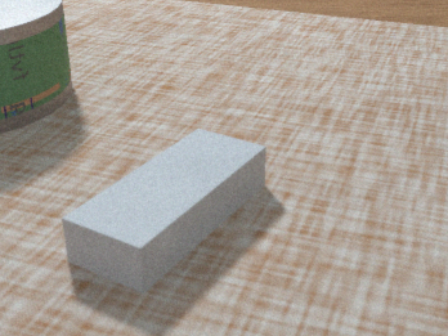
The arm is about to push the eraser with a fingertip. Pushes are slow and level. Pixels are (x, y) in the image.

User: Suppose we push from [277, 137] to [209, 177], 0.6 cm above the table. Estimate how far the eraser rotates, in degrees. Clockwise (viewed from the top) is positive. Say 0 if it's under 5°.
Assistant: 0
